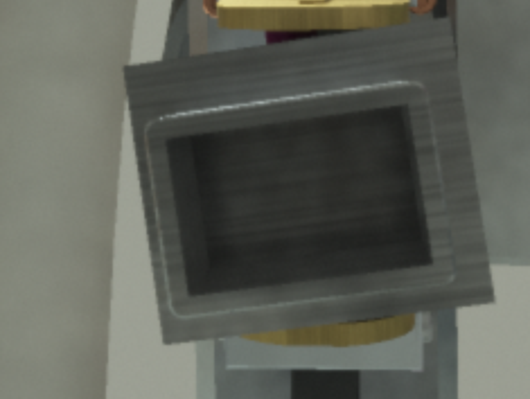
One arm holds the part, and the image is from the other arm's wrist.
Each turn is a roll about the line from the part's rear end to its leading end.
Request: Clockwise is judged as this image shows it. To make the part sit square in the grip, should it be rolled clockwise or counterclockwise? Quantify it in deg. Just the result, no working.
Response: clockwise, 7.8°
